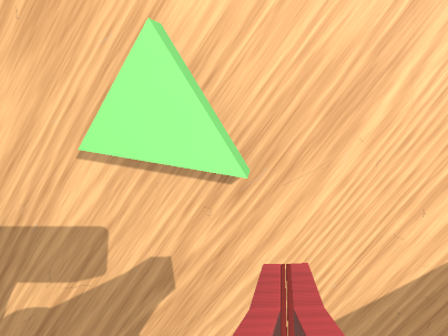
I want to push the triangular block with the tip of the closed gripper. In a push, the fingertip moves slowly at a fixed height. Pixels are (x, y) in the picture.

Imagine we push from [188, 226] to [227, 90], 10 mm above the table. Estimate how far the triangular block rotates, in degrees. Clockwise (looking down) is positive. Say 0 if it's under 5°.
-58
